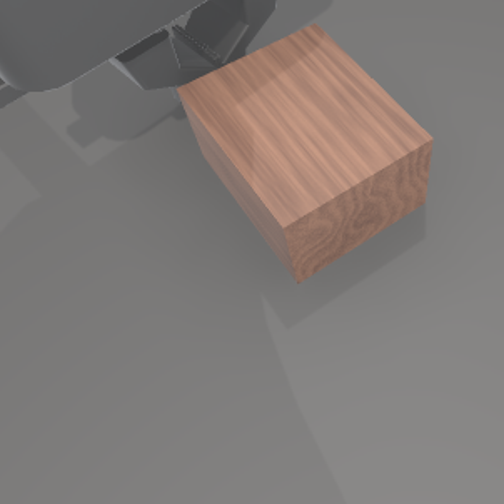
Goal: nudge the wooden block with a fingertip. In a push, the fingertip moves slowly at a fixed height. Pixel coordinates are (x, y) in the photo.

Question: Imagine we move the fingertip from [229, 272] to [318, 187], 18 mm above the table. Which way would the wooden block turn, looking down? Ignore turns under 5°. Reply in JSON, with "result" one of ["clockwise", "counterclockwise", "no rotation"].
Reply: {"result": "counterclockwise"}
